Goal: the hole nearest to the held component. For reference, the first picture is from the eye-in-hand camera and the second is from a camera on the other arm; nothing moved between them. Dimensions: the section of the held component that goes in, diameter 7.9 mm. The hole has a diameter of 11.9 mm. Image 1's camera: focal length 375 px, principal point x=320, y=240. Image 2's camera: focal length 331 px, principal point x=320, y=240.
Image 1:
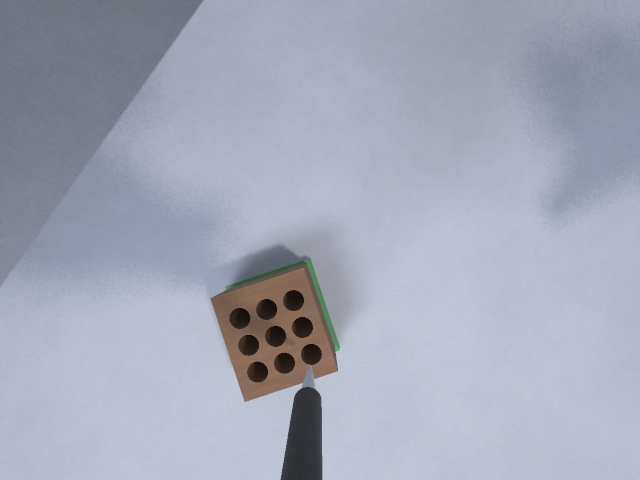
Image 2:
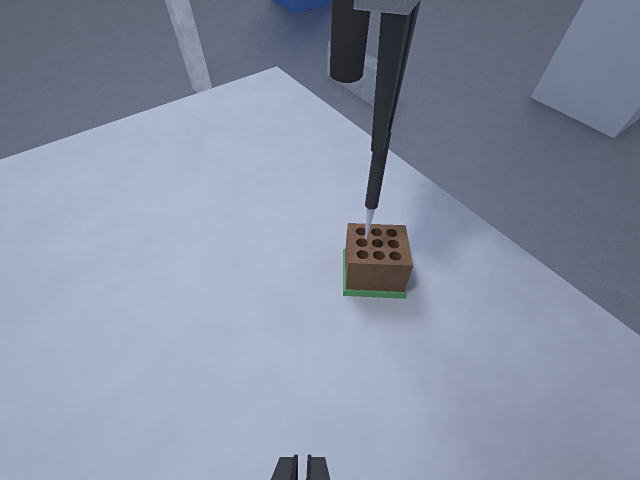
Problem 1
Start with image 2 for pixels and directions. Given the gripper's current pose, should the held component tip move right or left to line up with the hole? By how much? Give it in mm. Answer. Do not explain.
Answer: Left, 0.7 mm
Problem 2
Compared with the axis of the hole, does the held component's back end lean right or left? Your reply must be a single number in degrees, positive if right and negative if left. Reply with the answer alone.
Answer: 0.1
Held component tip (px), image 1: x=310, y=367
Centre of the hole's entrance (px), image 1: x=311, y=354
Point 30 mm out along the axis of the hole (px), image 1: x=309, y=373
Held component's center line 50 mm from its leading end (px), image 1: x=306, y=413
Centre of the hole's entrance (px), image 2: x=362, y=254
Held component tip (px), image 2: x=365, y=238
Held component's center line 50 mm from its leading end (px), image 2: x=372, y=195
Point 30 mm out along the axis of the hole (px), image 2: x=365, y=232
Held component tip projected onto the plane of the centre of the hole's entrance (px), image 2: x=363, y=254
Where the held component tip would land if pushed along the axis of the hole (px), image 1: x=311, y=353
